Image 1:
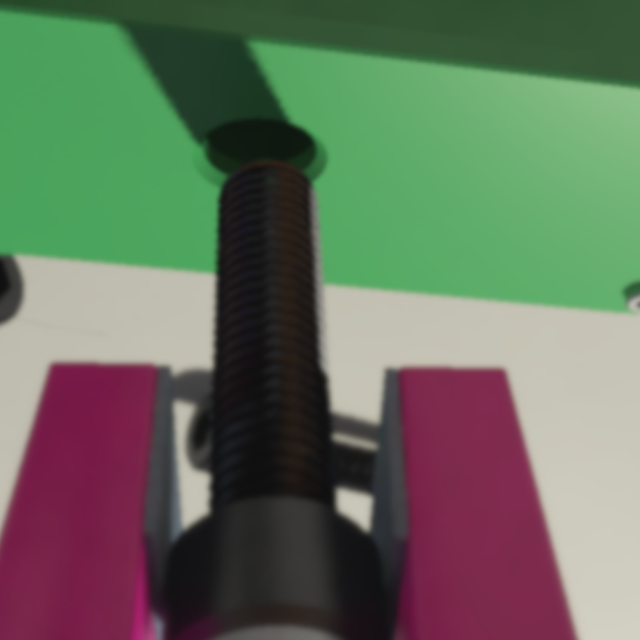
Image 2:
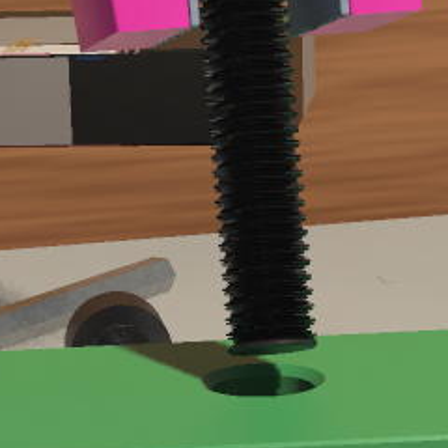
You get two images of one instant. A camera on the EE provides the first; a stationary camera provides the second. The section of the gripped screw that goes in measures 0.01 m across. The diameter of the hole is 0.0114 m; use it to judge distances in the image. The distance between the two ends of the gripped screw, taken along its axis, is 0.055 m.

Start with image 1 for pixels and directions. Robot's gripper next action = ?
Tilt the gripped screw's back end 21° to the far side, pivoting on its tip. Shift the gripped screw 0.9 mm left and 1.6 mm to the near side. Then push it straight in.
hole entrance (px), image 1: x=259, y=158
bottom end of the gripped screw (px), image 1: x=267, y=197
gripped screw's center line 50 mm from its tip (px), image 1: x=274, y=629
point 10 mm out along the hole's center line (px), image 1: x=257, y=245
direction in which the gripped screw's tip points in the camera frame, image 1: [-0.02, -0.60, 0.80]
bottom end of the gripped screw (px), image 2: x=273, y=350
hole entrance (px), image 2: x=262, y=379
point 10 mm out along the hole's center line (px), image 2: x=260, y=289
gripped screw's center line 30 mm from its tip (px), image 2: x=248, y=74
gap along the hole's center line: 3.6 mm
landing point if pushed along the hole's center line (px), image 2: x=273, y=382
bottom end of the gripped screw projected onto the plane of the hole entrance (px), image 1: x=268, y=167
